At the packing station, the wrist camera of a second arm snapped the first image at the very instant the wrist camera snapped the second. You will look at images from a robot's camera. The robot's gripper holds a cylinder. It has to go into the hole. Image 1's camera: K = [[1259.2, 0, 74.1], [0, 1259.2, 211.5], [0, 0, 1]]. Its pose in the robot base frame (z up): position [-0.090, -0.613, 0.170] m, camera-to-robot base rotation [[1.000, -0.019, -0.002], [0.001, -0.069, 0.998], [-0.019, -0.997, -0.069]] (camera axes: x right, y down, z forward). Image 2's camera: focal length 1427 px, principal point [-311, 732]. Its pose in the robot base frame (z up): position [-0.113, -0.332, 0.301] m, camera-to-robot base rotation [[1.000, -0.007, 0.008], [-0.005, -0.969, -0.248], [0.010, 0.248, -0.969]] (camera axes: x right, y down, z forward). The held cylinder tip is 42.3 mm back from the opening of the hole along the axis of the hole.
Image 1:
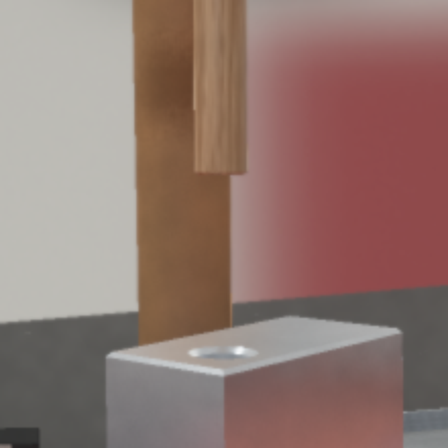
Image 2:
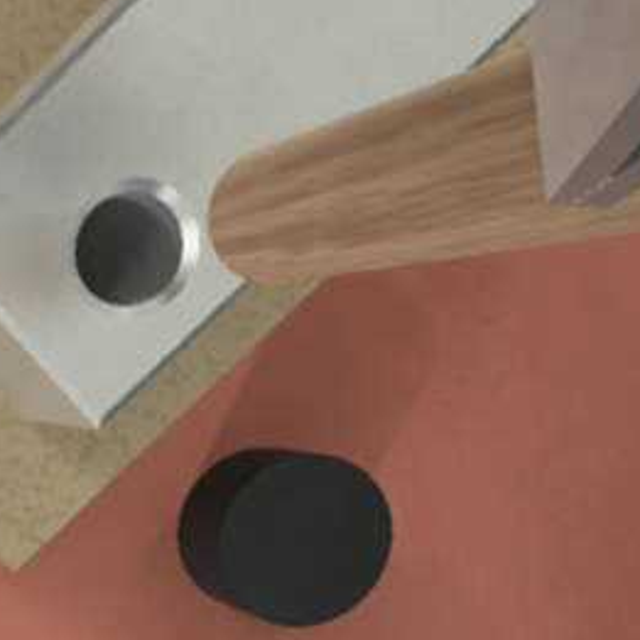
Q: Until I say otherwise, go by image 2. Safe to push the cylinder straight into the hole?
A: Yes. It's lined up and straight, so slide it straight in.
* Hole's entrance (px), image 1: [223, 352]
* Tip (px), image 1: [221, 174]
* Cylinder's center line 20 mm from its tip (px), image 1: [220, 88]
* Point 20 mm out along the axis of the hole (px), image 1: [222, 268]
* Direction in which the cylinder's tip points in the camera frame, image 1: [0.02, 1.00, 0.07]
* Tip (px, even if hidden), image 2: [269, 215]
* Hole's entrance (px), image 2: [132, 248]
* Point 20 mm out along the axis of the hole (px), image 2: [188, 233]
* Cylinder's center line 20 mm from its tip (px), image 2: [369, 189]
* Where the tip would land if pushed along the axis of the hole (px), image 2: [132, 250]
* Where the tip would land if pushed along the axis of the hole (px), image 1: [223, 352]
